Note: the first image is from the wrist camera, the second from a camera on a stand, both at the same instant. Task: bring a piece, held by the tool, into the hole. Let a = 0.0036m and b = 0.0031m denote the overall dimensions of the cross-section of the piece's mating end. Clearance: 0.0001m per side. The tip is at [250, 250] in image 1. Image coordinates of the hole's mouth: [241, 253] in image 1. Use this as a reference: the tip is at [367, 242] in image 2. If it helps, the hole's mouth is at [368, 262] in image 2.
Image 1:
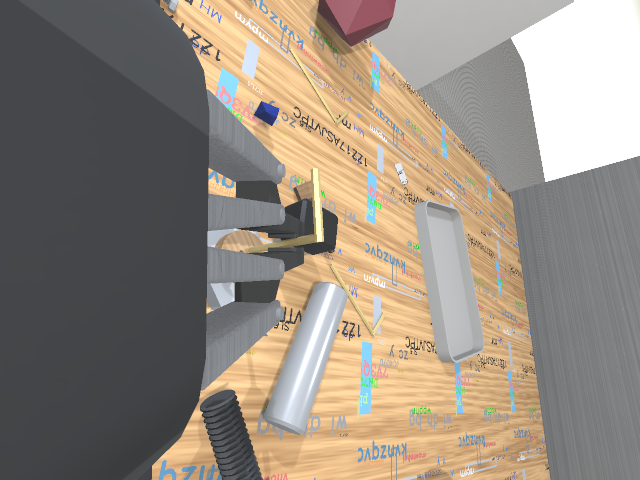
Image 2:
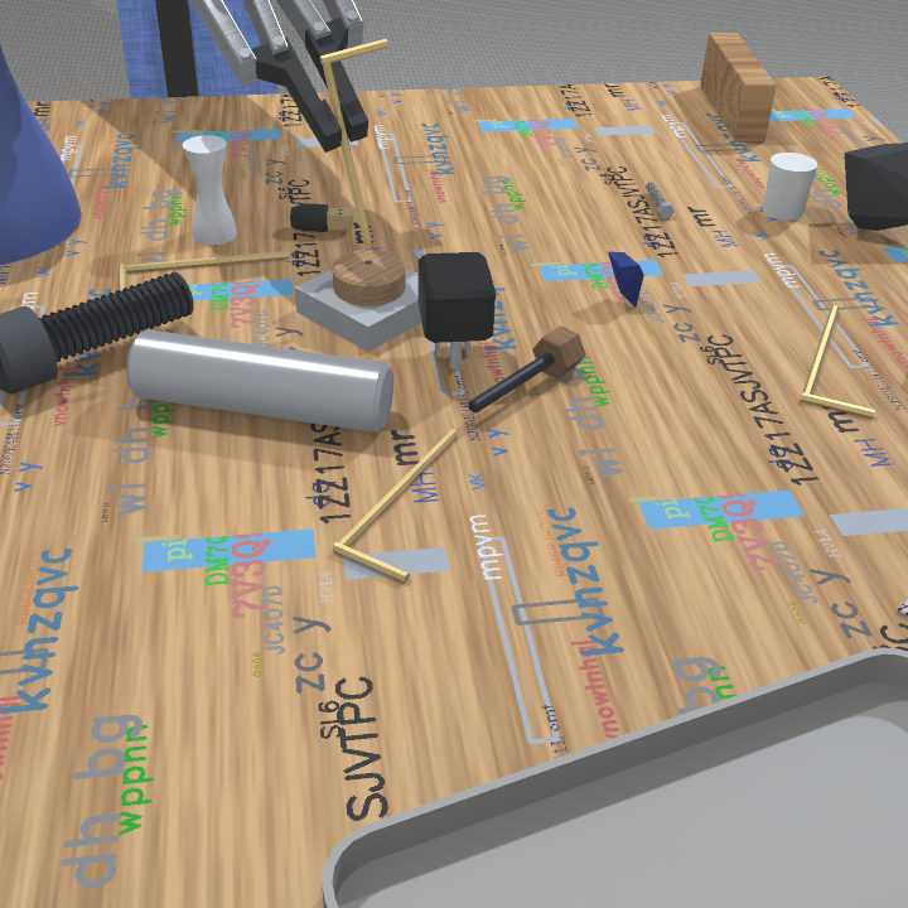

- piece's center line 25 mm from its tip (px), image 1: [267, 247]
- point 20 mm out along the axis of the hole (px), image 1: [261, 246]
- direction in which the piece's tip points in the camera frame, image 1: [-0.52, 0.09, 0.85]
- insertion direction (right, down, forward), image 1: [-0.70, 0.21, 0.68]
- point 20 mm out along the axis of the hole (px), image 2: [367, 220]
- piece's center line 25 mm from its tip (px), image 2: [354, 186]
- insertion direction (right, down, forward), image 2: [-0.03, 0.79, 0.62]
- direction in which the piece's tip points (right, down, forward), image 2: [0.18, 0.87, 0.46]
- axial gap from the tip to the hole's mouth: 9.4 mm
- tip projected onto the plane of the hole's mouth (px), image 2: [368, 262]
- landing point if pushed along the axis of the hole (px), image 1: [241, 253]

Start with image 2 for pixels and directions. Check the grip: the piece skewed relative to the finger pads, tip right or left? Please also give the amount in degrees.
left, 5 degrees

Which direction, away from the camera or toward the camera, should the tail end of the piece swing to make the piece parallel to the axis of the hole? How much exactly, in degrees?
toward, 11 degrees

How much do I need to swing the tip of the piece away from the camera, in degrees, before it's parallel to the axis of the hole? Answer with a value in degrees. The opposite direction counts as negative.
11

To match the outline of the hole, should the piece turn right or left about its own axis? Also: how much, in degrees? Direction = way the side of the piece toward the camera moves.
Hard to tell from this view: probably between 7 degrees right and 49 degrees right. A closer look or another angle would help.

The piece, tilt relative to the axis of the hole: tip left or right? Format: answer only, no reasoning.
right

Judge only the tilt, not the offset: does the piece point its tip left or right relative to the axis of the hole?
right
